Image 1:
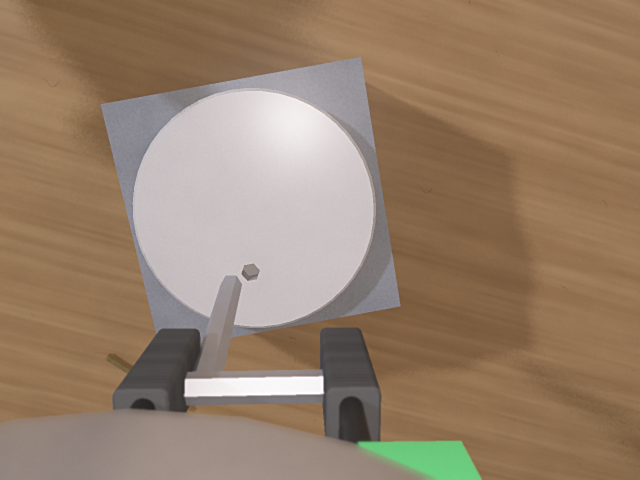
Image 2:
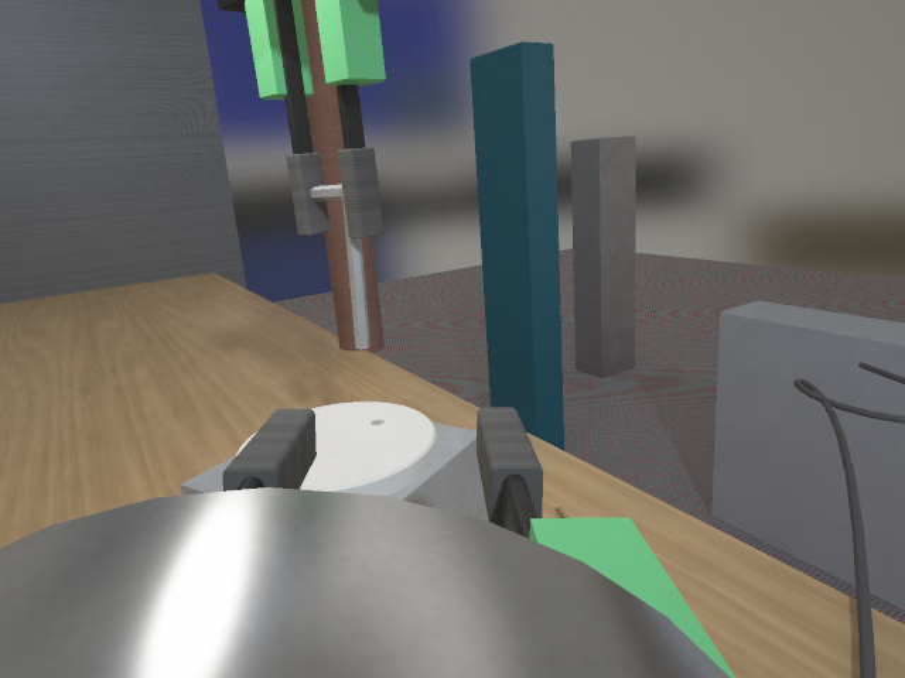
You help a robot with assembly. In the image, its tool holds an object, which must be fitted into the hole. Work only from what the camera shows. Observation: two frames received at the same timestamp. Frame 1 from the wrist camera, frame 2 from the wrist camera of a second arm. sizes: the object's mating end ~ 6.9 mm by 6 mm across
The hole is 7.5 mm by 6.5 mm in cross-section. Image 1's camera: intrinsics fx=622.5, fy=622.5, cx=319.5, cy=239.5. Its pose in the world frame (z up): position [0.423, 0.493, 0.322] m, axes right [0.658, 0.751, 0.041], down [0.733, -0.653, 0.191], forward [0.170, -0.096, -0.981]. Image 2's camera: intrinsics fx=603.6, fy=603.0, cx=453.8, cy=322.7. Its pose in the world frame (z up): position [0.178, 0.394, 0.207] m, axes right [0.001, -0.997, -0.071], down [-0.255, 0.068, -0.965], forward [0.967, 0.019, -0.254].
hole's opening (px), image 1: (250, 272)
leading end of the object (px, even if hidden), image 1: (231, 284)
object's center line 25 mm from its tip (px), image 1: (224, 311)
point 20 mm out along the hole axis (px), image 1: (246, 285)
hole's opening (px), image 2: (377, 422)
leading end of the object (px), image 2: (363, 347)
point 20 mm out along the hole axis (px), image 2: (373, 384)
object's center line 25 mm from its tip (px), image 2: (358, 295)
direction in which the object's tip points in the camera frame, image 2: [0.05, 0.98, 0.21]
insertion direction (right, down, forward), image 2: [0.07, 0.96, 0.25]
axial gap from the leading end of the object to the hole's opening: 41 mm
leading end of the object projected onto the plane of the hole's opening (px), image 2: (372, 428)
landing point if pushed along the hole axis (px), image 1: (241, 256)
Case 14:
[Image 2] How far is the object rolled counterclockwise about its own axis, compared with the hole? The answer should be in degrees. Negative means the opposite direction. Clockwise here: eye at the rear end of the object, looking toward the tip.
-10
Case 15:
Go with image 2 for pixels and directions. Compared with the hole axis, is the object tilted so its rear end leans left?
no
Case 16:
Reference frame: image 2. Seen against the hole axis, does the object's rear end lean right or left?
right
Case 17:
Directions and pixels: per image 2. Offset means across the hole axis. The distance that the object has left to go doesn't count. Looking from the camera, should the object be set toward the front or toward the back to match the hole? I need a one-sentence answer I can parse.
It should be set toward the back.
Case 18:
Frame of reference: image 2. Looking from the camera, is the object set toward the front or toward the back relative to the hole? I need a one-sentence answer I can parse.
It is set toward the front.
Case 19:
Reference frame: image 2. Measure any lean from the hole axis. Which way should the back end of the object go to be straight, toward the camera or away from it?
Toward the camera, by 2°.
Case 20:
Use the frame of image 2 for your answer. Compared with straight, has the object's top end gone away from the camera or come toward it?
Away
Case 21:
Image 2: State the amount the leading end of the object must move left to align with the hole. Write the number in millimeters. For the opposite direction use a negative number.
-3
